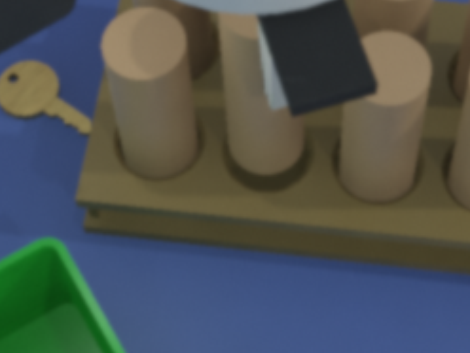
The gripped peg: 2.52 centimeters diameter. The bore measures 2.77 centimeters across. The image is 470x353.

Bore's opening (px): x=268, y=150
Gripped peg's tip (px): x=266, y=140
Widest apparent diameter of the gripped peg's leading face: 75 px
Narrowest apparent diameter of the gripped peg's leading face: 67 px
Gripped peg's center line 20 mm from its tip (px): x=265, y=110
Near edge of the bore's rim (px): x=269, y=188
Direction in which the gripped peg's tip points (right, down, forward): [-0.01, 0.59, 0.81]
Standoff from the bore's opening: 1.9 mm
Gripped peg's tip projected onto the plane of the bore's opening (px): x=266, y=143
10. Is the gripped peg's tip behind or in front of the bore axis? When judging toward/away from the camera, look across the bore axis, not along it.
Behind
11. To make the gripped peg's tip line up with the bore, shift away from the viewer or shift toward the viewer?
Toward
